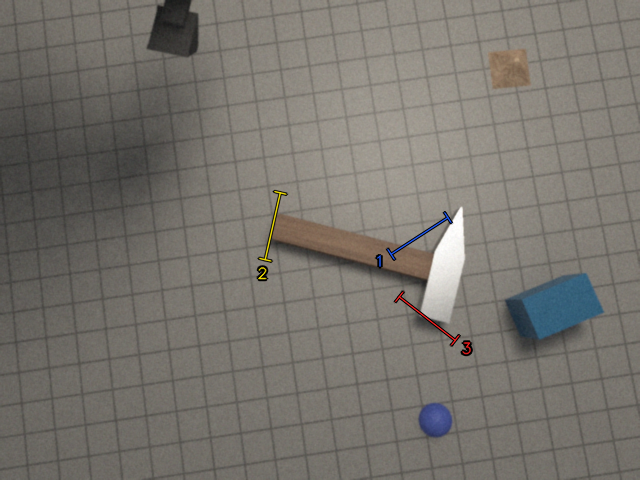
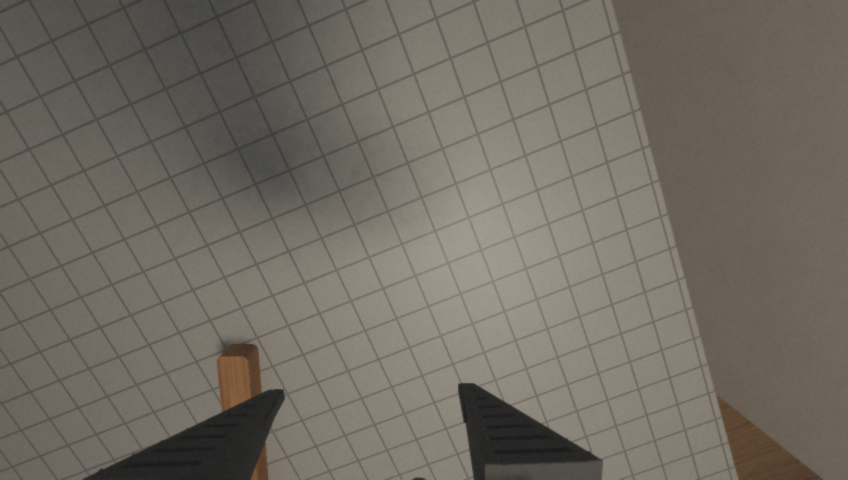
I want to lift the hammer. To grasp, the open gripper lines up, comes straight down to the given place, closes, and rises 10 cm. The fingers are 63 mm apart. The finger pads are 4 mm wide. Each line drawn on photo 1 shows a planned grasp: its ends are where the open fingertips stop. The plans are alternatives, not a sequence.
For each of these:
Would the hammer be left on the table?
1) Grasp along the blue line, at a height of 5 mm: Yes
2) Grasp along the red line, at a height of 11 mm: Yes
